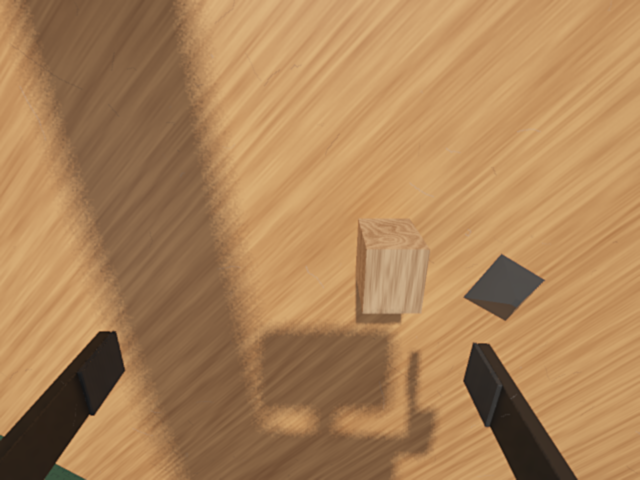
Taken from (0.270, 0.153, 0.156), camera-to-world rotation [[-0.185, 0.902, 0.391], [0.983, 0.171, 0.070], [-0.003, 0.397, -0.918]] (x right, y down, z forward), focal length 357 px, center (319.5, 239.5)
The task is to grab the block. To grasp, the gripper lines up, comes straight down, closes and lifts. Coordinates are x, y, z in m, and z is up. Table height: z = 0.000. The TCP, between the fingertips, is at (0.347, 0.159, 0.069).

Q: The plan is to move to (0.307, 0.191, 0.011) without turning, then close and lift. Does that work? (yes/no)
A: no
